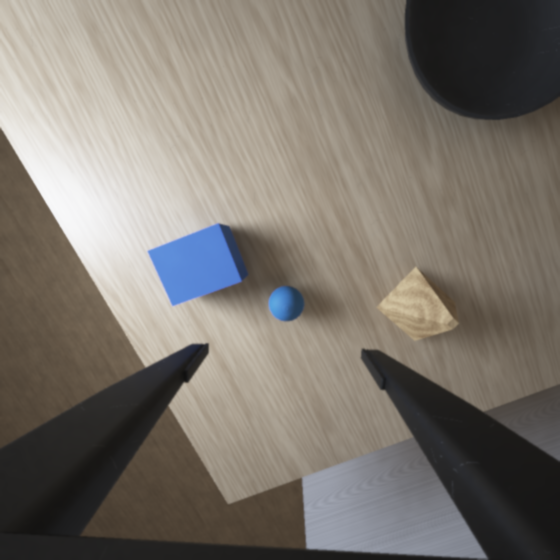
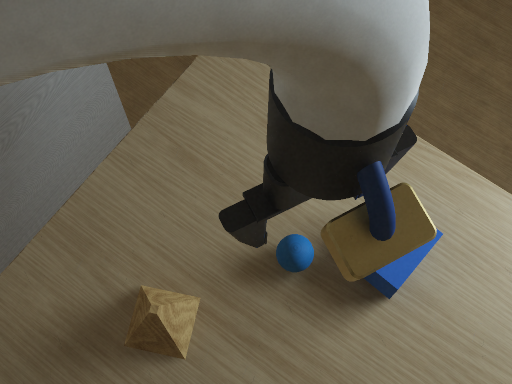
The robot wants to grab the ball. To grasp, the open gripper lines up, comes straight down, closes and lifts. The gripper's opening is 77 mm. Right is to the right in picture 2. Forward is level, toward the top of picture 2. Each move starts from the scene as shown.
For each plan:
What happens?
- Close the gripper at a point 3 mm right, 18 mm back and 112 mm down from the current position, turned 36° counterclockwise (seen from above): A finger catches its edge, and pushes it aside.
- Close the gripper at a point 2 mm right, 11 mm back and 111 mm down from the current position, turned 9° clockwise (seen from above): A finger hits the block on the way in.
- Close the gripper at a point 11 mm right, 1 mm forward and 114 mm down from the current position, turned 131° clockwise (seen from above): It slips out as the fingers close.
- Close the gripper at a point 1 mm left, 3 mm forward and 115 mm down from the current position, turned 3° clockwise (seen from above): It's held firmly, and lifts cleanly.
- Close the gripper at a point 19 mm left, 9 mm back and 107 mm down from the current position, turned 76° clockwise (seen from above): The fingers miss it, and close on air.
